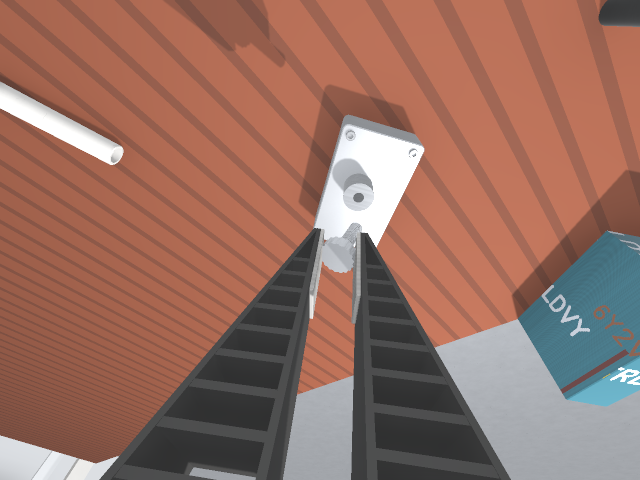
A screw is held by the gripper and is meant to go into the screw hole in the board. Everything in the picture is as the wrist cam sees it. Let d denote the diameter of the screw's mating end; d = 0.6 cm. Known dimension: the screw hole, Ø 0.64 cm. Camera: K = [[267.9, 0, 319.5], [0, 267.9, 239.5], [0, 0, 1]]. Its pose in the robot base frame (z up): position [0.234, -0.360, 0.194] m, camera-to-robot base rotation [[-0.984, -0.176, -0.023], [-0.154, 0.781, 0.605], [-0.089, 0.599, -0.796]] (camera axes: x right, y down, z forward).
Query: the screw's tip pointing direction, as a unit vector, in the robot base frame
[-0.35, -0.06, -0.94]

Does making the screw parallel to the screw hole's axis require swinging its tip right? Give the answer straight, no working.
No

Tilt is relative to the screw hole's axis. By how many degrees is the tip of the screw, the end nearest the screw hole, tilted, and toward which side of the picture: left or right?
21° to the right
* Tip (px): (356, 227)
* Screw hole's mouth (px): (358, 197)
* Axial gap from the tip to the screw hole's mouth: 43 mm

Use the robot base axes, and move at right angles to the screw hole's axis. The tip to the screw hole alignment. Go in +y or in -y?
+y
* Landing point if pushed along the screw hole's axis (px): (355, 185)
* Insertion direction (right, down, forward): [0.09, -0.60, 0.80]
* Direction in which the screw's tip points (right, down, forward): [0.43, -0.54, 0.72]

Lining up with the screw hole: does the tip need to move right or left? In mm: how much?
Right, 2 mm

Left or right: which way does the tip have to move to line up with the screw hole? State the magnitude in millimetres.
Right, 2 mm

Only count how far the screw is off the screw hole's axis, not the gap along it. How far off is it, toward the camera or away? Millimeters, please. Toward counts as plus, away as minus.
+8 mm

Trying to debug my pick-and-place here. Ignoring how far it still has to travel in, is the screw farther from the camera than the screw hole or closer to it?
Closer

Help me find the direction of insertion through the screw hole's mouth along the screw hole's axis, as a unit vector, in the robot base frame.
[0.00, 0.00, -1.00]
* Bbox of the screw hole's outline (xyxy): [353, 192, 364, 202]
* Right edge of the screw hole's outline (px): (364, 197)
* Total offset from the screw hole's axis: 8 mm
